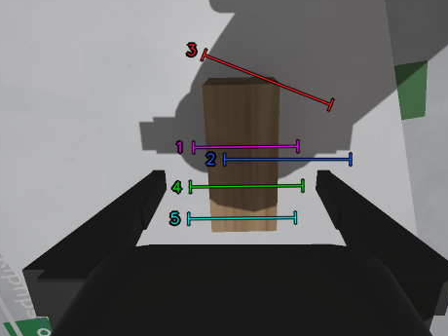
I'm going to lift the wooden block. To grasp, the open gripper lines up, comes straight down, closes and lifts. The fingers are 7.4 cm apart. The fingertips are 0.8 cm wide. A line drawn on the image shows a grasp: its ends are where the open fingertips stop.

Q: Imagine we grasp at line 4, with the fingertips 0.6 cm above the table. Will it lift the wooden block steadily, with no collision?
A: Yes.
